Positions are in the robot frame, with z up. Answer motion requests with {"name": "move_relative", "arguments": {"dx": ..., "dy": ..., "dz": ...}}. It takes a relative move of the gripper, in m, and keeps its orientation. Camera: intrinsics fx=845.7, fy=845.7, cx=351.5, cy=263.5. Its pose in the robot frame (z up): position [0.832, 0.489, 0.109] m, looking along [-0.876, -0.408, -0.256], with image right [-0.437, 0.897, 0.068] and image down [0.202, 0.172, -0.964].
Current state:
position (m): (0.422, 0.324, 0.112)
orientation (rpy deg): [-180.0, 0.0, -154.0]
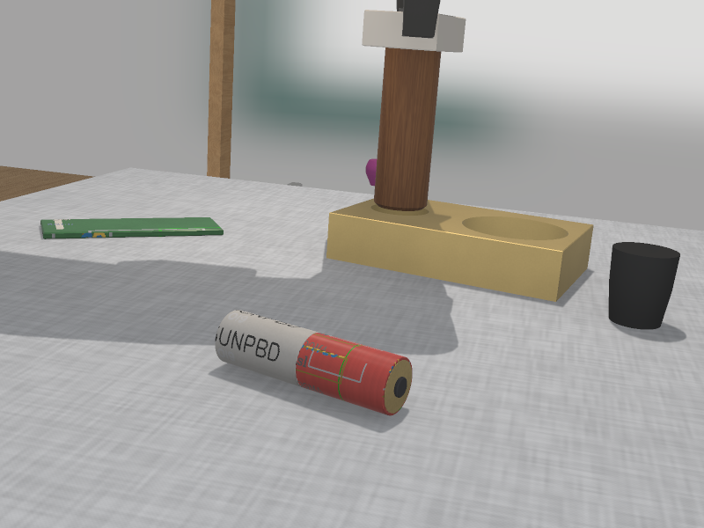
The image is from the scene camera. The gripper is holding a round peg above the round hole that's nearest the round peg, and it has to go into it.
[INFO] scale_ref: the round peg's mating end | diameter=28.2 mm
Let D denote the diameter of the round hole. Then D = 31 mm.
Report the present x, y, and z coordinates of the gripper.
(0.422, 0.324, 0.112)
